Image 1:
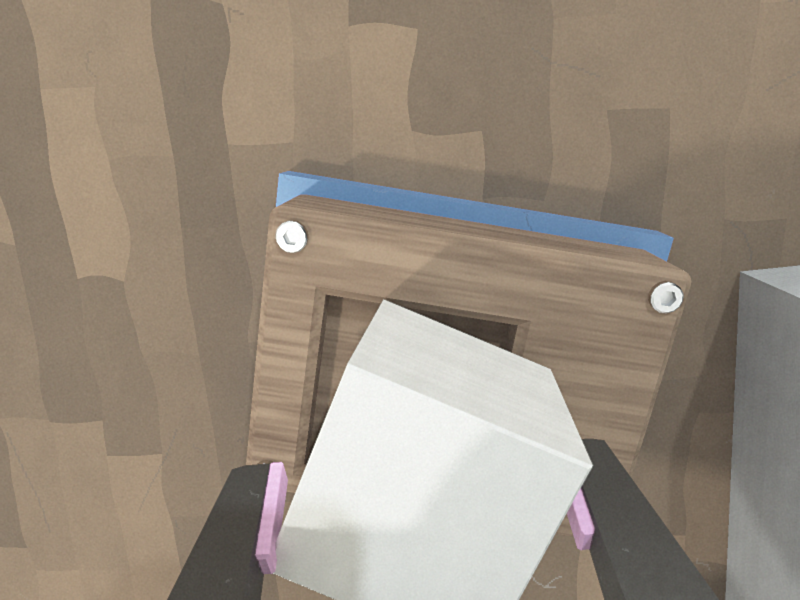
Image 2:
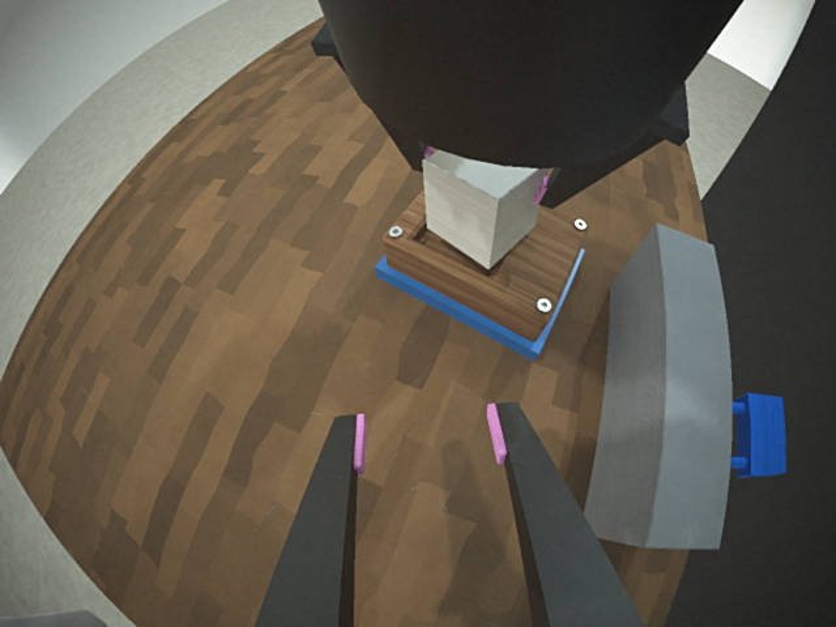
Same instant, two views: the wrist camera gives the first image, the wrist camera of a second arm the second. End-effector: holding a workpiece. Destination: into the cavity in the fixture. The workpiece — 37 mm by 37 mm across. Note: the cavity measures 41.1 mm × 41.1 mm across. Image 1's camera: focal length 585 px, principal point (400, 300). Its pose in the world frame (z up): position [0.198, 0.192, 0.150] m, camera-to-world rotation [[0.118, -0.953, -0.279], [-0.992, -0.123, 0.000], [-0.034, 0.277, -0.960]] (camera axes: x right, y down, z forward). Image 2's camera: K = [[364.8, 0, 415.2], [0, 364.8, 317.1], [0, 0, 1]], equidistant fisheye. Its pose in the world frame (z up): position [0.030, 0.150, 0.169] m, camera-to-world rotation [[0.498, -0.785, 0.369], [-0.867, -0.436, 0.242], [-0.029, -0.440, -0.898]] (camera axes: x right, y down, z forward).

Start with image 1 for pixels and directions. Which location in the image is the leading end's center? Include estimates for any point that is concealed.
(432, 409)
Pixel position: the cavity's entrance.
(406, 401)
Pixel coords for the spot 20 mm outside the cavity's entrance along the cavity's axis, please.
(403, 449)
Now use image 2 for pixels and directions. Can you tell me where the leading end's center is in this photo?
(481, 227)
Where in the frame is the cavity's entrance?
(470, 225)
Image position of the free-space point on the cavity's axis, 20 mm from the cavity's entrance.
(474, 197)
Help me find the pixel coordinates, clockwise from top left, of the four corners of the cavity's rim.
(453, 186), (524, 217), (490, 274), (412, 236)
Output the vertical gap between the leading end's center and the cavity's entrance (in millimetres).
2.5
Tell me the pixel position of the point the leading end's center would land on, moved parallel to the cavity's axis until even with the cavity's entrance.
(481, 230)
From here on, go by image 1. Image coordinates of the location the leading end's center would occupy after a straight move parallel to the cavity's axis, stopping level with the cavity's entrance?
(432, 404)
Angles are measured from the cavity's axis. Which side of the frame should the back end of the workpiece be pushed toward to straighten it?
Right
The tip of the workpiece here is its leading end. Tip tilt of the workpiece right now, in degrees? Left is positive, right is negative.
-3.8°
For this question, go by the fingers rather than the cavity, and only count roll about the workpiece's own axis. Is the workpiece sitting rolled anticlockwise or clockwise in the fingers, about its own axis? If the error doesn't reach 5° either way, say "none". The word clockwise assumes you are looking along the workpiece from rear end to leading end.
clockwise
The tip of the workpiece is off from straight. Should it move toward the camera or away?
toward
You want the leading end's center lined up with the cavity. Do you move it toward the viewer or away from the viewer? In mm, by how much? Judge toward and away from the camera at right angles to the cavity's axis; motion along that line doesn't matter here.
0.6 mm toward
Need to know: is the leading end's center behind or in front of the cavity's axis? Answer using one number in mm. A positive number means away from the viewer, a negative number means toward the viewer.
0.6
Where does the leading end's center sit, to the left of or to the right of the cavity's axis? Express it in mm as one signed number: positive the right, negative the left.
5.6
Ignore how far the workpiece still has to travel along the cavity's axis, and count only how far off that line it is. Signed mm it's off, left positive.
-5.6 mm
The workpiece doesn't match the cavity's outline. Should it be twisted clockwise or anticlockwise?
anticlockwise
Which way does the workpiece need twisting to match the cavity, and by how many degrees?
Counterclockwise, 12.8°
